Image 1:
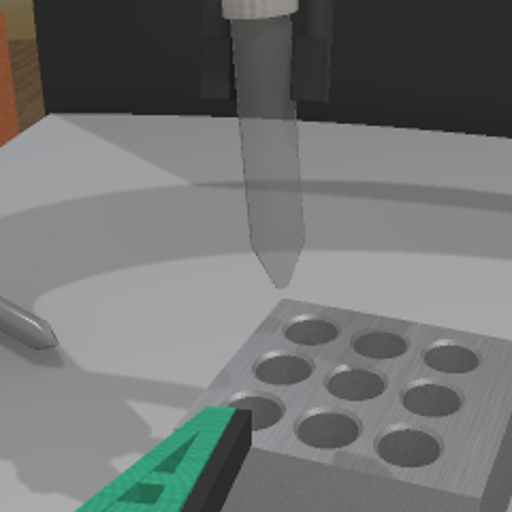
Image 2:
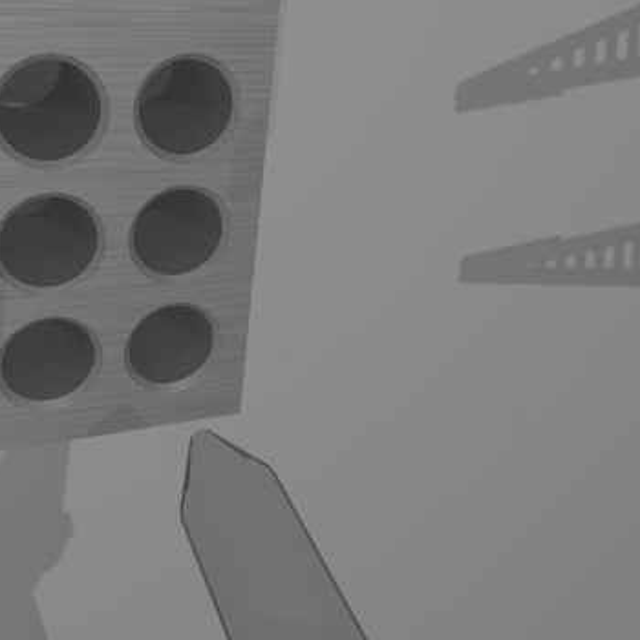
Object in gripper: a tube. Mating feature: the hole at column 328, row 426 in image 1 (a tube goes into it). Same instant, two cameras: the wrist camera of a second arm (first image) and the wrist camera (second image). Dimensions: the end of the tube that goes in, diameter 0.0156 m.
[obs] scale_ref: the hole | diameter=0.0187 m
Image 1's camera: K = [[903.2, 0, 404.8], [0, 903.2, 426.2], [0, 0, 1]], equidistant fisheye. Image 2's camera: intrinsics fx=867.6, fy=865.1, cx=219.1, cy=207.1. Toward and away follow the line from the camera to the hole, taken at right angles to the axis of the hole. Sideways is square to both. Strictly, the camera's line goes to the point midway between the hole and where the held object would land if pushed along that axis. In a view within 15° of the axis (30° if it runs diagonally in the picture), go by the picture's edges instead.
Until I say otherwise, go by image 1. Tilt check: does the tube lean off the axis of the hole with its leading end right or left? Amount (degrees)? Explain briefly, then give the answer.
Leading end at (281, 286)
50 mm back along its center line: (267, 122)
If it were straight, that would be at (276, 124)
The difference has a component of 9.2 px left
At about 3.71 px/mm, that's 9.2 / 3.71 = 2.5 mm
Its back end leans asin(2.5 / 50) = 3° that way, so its leading end points right
Final answer: Right, 3 degrees
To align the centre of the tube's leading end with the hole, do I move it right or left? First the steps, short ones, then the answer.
Leading end at (281, 286), hole at (328, 426)
Gap along the axis ≈ 41.1 mm
Pushed straight in, it lands at (286, 399)
Its miss has a component of 40.5 px left
Scale that way ≈ 3.2 px/mm
Offset = 40.5 / 3.2 = 12.7 mm
Final answer: Right
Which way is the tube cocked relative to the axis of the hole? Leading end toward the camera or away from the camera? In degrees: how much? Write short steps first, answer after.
Leading end at (281, 286)
50 mm back along its center line: (267, 122)
If it were straight, that would be at (276, 124)
The difference has a component of 2.8 px away from the camera
At about 1.14 px/mm, that's 2.8 / 1.14 = 2.5 mm
Its back end leans asin(2.5 / 50) = 3° that way, so its leading end points toward the camera
Final answer: Toward, 3 degrees
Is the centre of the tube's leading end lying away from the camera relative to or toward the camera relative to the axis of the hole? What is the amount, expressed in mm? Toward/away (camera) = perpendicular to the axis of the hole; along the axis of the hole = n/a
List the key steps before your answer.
Image 1: leading end at (281, 286), hole at (328, 426)
Image 2: leading end at (201, 438), hole at (180, 235)
Let g be the gap along the axis, d the offset away from image 1's camera, and s the offset to the right in image 1
s ≈ -12.7 mm
In image 1 it looks 41.6 mm out along the axis: 0.79 g + 0.61 d + 0.02 s = 41.6
In image 2 it looks -18.0 mm across the axis (right is positive): -0.96 d + 0.26 s = -18.0
Solving: g = 41.2 mm, d = 15.3 mm
Final answer: Away, 15.3 mm
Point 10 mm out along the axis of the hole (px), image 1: (327, 400)
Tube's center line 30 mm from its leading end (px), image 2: (270, 585)
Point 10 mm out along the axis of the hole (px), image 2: (197, 256)
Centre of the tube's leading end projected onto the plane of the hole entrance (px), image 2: (133, 318)
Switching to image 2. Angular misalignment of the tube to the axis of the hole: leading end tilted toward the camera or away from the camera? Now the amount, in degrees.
Toward, 2 degrees
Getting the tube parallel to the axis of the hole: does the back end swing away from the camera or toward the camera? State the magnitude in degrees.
Toward, 2 degrees
